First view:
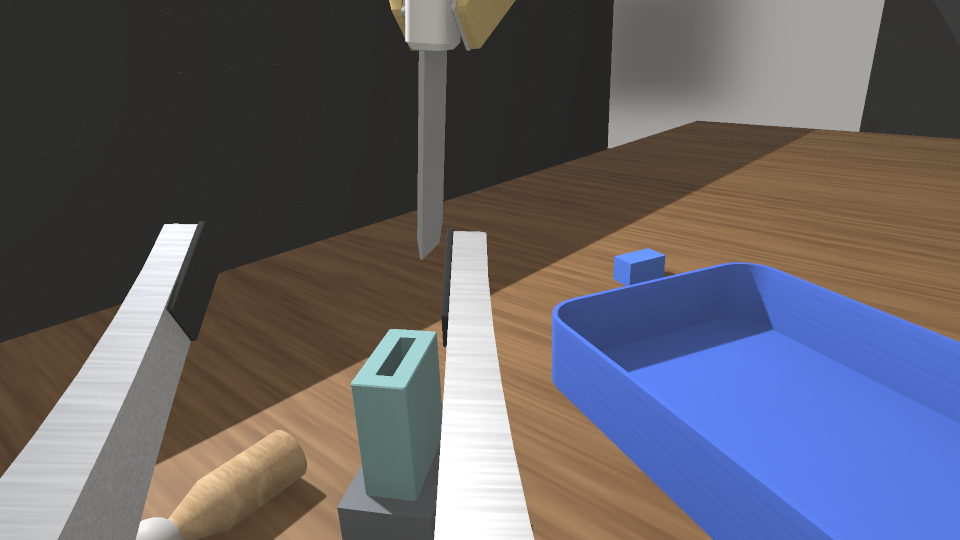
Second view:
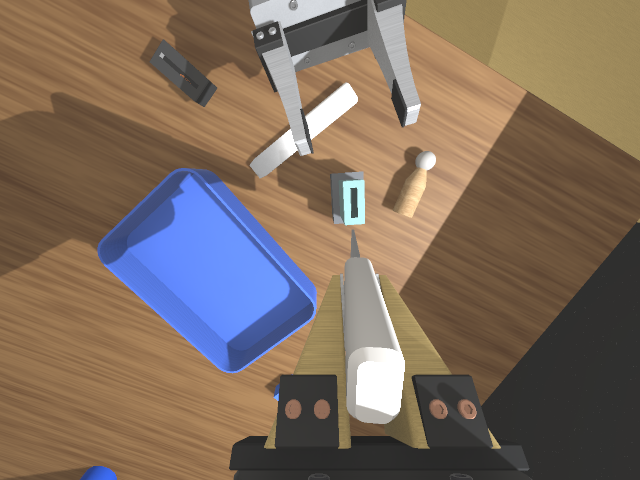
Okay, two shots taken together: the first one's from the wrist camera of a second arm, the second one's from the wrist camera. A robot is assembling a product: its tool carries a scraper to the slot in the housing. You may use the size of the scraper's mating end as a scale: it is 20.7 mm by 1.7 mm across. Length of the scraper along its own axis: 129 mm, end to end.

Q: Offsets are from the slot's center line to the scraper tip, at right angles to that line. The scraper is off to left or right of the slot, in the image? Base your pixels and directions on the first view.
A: Right

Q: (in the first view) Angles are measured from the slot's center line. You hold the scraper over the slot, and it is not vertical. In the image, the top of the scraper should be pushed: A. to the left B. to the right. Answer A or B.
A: A

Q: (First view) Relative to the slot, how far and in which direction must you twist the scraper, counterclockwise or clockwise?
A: Twist it 4° counterclockwise.

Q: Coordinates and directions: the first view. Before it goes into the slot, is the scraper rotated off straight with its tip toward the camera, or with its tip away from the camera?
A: It's rotated with its tip away from the camera.

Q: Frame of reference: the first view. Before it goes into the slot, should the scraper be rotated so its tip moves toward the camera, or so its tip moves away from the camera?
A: It should be rotated so its tip moves toward the camera.

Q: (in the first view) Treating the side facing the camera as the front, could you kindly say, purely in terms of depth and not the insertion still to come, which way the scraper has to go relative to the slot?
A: Toward the front

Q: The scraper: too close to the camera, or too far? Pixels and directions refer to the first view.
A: Too far
